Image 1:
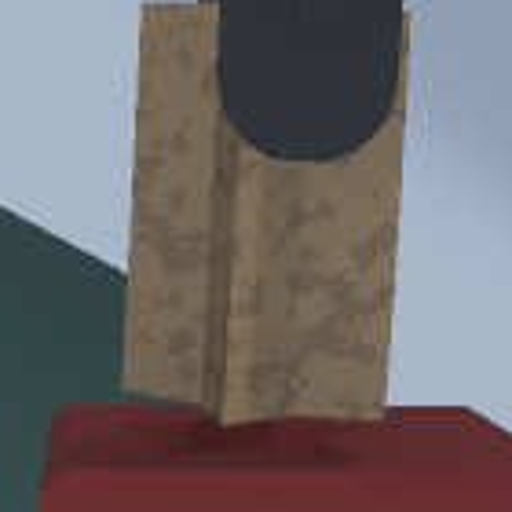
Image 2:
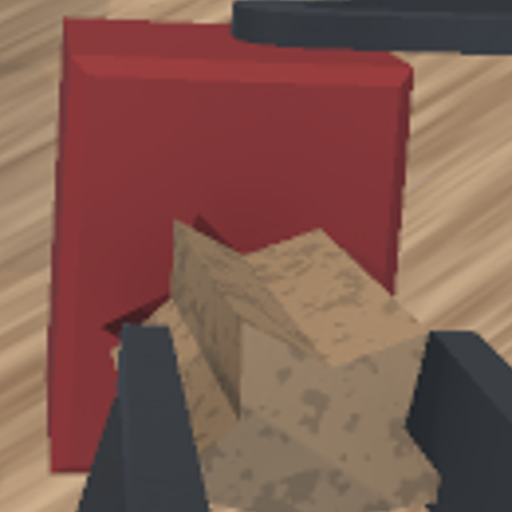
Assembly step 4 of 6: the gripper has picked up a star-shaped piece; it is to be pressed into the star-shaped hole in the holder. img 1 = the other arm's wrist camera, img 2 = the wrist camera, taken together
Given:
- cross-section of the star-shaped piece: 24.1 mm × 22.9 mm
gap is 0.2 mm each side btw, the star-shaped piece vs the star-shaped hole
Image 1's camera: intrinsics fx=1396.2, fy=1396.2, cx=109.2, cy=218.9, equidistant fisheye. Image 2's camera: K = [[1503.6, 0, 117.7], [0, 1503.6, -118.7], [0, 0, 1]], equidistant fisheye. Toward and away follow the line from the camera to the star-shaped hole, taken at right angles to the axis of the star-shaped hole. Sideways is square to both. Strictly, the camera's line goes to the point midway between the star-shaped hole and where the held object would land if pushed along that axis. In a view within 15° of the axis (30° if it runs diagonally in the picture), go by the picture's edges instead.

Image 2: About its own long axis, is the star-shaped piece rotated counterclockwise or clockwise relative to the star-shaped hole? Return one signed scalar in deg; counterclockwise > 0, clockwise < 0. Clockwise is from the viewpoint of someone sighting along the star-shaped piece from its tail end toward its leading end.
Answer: 15
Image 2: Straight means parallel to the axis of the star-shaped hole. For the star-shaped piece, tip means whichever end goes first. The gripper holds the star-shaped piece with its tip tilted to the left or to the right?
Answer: The tip is tilted to the left.
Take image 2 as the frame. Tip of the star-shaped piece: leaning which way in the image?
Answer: Left
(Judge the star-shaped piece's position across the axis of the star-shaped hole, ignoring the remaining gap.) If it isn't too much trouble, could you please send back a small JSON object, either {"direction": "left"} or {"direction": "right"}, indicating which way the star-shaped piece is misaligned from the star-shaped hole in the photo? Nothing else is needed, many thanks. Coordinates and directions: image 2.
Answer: {"direction": "right"}
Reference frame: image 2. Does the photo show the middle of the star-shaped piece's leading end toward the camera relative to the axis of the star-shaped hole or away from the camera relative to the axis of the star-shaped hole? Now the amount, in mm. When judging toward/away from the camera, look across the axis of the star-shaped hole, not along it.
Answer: Toward, 2 mm
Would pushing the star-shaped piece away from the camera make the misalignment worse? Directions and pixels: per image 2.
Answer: No
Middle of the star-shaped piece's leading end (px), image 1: [260, 397]
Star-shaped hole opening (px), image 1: [237, 434]
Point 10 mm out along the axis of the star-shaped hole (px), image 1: [240, 324]
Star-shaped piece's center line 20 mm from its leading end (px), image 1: [274, 177]
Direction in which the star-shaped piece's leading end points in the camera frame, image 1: [-0.05, 1.00, 0.09]
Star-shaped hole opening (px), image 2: [228, 330]
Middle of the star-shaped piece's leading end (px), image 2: [234, 322]
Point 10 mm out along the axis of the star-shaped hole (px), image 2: [242, 363]
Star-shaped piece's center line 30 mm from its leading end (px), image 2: [304, 428]
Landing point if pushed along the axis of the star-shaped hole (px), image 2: [230, 312]
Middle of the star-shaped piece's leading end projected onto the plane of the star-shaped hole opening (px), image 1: [259, 434]
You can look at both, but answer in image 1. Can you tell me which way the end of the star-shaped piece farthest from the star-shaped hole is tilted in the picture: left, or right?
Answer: Right
